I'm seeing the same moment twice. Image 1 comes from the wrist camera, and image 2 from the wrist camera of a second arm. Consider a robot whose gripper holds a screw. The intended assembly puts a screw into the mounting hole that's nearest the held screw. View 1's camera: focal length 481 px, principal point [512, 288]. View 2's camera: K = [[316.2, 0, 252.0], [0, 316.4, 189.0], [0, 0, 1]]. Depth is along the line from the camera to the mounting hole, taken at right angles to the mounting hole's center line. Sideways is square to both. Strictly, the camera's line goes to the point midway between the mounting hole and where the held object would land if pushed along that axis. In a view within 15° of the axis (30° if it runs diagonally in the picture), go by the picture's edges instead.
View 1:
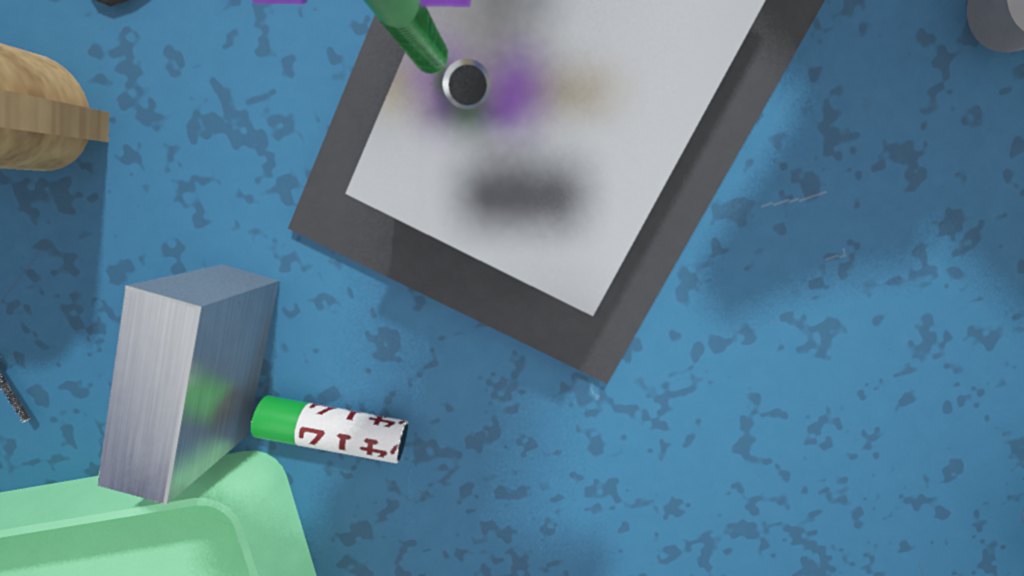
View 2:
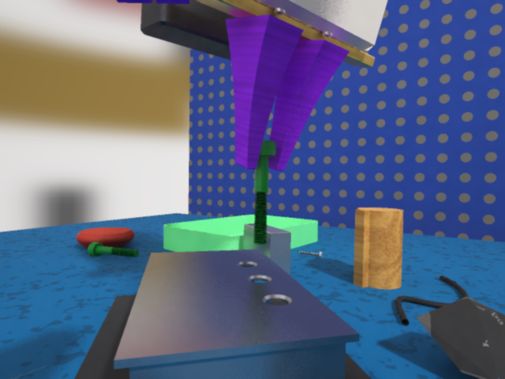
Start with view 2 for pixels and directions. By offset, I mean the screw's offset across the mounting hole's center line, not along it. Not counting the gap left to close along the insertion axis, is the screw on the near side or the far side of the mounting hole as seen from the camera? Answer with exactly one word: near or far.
far
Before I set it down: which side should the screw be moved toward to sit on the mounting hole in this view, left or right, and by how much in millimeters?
Left, 7.1 millimeters
